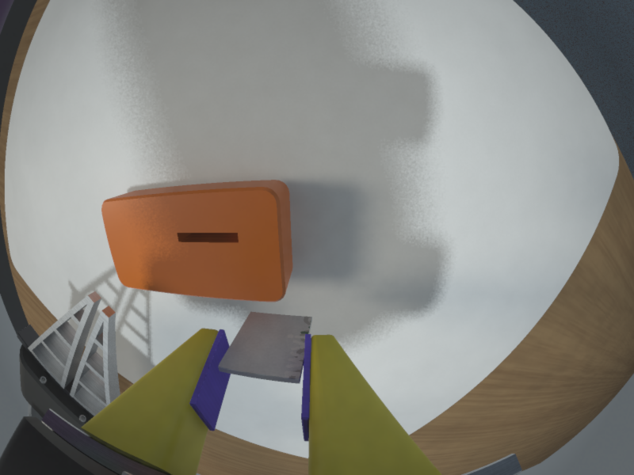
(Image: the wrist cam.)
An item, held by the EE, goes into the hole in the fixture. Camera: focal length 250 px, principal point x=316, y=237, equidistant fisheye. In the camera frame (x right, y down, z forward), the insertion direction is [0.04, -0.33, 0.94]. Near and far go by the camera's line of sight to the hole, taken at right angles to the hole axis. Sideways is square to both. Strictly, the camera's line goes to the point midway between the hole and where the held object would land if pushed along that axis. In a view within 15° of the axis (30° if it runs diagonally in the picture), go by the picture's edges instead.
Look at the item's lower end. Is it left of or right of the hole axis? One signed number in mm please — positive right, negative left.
39

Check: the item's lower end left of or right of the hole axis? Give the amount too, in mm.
Right, 39 mm

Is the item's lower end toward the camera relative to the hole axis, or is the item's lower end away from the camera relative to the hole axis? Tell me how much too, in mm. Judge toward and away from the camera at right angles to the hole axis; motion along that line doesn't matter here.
Away, 10 mm

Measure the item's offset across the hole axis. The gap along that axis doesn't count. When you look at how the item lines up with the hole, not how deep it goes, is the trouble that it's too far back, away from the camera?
Yes

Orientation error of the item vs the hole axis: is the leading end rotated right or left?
Right

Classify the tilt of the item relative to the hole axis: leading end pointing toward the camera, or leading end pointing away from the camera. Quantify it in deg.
Away, 2°

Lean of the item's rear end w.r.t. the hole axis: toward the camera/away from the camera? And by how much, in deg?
Toward, 2°

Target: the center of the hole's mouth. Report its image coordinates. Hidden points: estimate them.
x=206, y=237

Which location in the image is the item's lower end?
x=280, y=316

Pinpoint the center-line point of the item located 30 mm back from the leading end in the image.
x=258, y=371

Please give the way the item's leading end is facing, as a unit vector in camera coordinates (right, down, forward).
[0.09, -0.27, 0.96]

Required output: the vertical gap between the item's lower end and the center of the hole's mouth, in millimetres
3 mm

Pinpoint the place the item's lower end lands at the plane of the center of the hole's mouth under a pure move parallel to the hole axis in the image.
x=281, y=312
